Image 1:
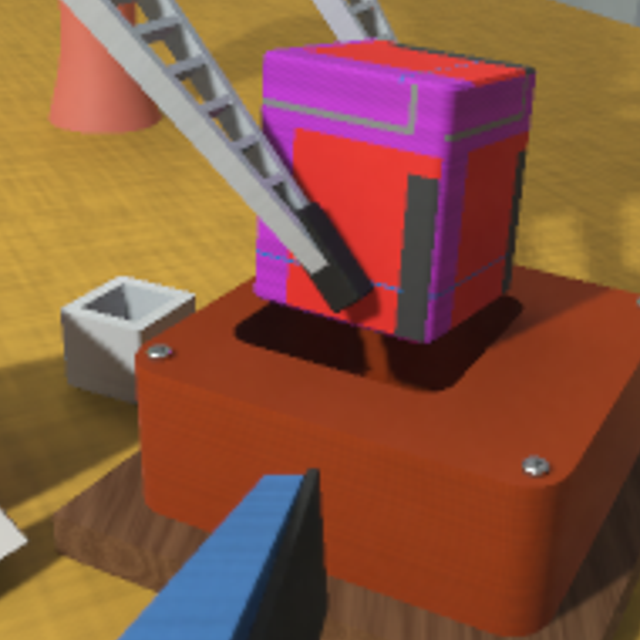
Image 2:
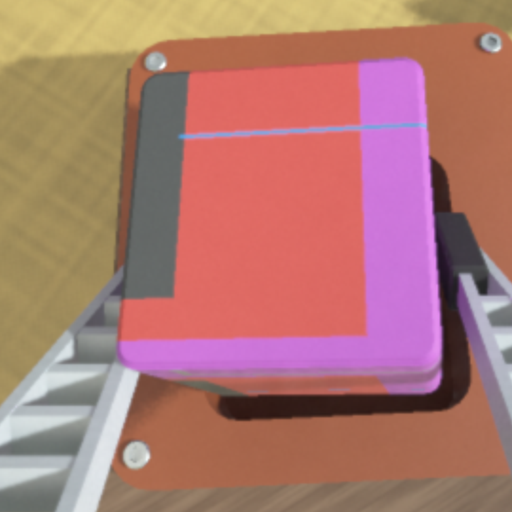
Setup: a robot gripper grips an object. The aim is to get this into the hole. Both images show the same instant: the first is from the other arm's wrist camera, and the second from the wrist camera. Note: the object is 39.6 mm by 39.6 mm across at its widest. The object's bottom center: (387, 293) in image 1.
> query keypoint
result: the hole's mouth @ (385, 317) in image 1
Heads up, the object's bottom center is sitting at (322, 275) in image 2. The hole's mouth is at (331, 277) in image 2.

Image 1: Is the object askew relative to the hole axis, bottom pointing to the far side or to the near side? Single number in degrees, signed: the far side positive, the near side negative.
-5.1
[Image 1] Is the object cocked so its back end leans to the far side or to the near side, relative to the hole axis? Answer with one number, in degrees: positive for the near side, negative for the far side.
-5.1
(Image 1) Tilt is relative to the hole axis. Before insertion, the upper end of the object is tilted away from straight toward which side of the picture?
Right
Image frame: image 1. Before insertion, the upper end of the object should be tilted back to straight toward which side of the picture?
Left
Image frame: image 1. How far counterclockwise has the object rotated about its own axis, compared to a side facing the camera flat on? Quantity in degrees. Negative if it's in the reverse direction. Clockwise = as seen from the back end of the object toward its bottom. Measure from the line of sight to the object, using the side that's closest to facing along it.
-28.1
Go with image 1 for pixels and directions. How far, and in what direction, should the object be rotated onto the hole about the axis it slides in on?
2.3 degrees counterclockwise
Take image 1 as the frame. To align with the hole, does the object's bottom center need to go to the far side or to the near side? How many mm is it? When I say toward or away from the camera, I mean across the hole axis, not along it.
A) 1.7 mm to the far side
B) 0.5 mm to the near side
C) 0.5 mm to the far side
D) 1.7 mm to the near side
D
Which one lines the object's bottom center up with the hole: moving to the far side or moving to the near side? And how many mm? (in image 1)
1.7 mm to the near side
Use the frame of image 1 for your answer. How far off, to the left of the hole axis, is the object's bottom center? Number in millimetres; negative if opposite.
-0.3
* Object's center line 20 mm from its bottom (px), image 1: (395, 199)
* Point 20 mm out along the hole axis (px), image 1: (389, 227)
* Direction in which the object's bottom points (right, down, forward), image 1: [-0.11, 0.94, 0.32]
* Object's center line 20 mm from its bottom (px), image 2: (306, 250)
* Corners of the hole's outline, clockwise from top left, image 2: (207, 162), (444, 150), (476, 409), (202, 422)
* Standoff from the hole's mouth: 4.8 mm
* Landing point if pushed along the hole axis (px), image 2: (323, 280)
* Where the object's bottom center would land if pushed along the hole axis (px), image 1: (387, 313)
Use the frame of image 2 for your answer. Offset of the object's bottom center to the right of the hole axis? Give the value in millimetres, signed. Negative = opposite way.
-1.6
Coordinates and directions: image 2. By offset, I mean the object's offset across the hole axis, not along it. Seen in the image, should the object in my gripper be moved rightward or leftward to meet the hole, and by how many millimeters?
Rightward, 1.6 mm
